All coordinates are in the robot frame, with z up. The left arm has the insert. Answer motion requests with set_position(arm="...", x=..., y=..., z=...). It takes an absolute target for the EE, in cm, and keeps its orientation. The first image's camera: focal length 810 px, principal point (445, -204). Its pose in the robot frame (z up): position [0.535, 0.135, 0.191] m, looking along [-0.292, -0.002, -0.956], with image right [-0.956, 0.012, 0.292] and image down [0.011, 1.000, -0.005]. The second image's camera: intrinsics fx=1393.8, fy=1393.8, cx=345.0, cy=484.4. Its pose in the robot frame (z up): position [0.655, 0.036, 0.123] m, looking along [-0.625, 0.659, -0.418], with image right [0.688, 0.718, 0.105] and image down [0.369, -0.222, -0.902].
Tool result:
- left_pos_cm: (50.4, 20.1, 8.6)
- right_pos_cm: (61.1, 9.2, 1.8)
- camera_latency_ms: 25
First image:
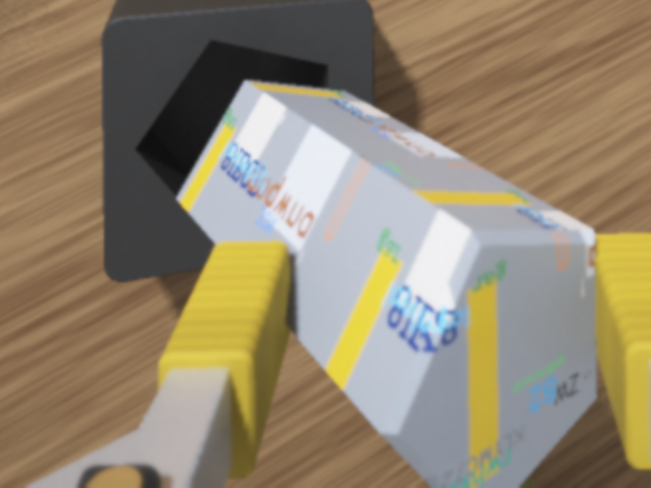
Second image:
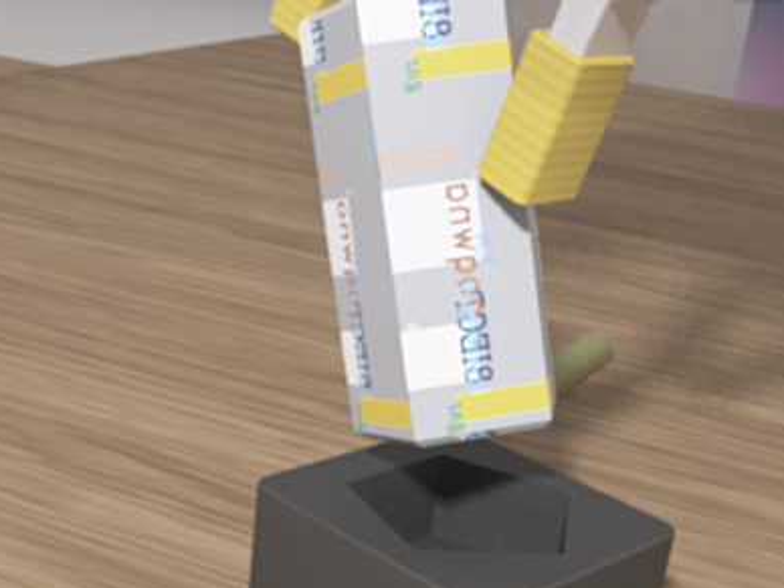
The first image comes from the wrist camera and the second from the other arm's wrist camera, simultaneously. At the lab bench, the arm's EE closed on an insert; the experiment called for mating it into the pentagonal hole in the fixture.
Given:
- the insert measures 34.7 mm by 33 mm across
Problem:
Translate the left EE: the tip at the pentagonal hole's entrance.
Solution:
set_position(arm="left", x=50.8, y=19.9, z=7.4)

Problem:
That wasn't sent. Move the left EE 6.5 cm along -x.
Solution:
set_position(arm="left", x=43.9, y=20.1, z=8.6)

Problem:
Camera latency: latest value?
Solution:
25 ms
